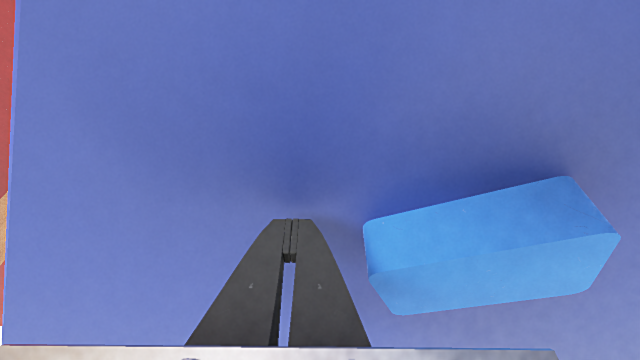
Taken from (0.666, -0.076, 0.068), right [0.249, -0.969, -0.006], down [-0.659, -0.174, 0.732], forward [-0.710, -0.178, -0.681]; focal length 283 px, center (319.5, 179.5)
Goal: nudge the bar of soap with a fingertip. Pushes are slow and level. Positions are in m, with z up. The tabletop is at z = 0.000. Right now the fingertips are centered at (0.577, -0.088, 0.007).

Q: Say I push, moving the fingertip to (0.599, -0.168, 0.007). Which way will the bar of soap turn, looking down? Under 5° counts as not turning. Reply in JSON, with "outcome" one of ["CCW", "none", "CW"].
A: {"outcome": "CW"}

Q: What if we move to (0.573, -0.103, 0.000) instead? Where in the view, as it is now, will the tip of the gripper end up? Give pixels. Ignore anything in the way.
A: (327, 221)

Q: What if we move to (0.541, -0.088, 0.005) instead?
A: (279, 262)
